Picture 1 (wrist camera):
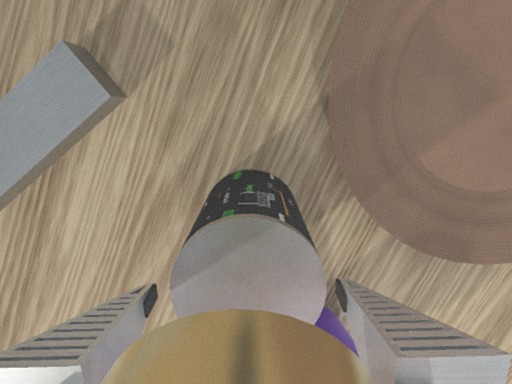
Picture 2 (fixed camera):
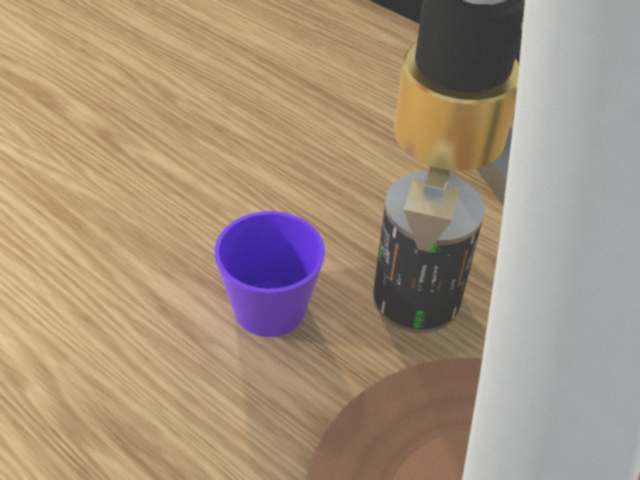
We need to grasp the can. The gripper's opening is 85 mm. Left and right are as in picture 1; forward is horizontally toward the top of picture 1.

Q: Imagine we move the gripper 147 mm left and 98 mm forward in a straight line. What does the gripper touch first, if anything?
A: The can
